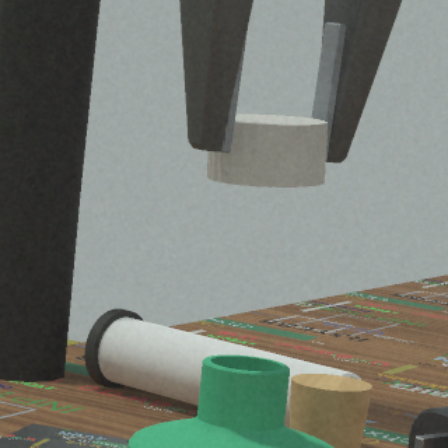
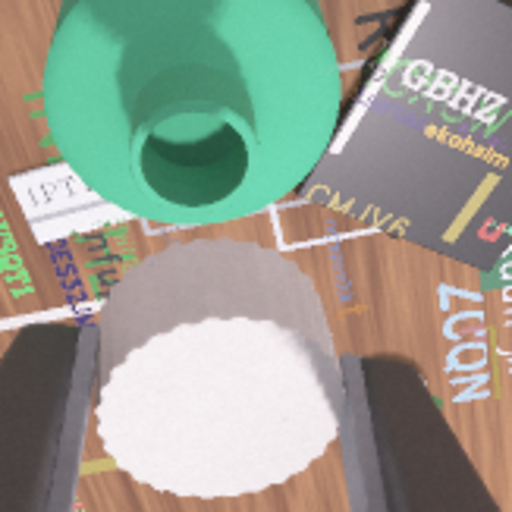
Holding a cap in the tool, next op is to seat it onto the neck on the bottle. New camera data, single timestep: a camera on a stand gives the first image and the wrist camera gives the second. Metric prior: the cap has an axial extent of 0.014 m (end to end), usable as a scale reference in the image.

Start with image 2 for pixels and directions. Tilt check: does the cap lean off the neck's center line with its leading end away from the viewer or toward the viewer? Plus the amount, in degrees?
toward, 1.3°
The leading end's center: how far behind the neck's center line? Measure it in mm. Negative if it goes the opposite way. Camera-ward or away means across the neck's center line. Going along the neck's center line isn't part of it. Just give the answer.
-1
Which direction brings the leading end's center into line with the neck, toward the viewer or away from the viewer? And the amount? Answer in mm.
away, 1 mm
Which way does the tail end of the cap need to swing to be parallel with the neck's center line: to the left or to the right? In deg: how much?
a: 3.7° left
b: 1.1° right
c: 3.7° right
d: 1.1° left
a
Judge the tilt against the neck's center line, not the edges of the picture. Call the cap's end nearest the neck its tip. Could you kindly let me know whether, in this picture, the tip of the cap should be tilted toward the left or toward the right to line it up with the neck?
The tip should be tilted toward the right.
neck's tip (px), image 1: (246, 363)
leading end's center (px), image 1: (265, 179)
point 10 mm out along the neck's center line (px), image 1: (250, 321)
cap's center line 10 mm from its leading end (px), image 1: (267, 136)
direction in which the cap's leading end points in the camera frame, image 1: [-0.05, 0.98, 0.20]
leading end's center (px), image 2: (210, 330)
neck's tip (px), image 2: (194, 161)
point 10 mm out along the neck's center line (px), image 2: (195, 194)
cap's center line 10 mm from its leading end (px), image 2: (219, 389)
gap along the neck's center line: 43 mm
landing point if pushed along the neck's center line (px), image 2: (202, 152)
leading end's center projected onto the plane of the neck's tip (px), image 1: (247, 365)
